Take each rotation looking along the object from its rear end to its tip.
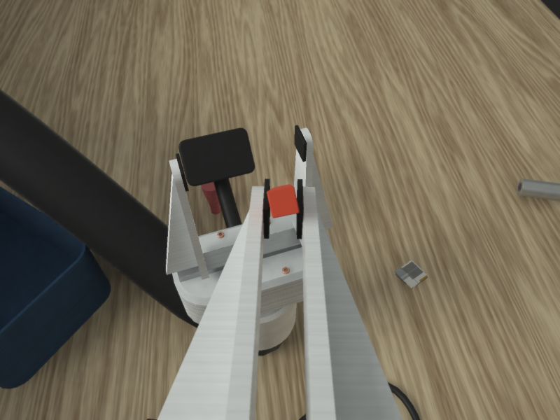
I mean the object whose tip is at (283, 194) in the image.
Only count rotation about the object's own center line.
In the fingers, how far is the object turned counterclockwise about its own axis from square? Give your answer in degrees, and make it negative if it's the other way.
12
